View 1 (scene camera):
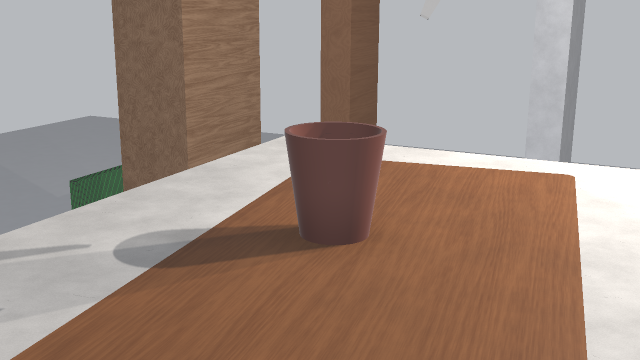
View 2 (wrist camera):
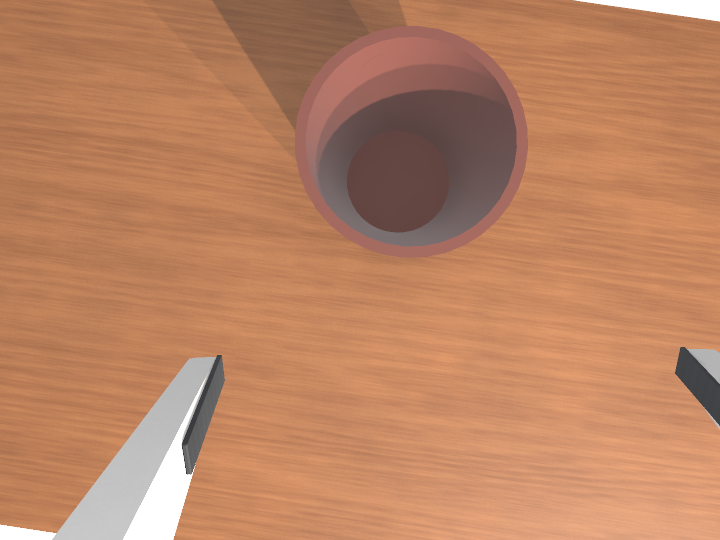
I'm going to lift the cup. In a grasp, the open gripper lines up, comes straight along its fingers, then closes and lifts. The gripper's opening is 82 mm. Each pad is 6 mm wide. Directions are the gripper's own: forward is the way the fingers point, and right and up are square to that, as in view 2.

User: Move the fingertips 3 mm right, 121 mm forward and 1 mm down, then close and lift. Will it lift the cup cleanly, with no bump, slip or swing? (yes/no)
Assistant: yes
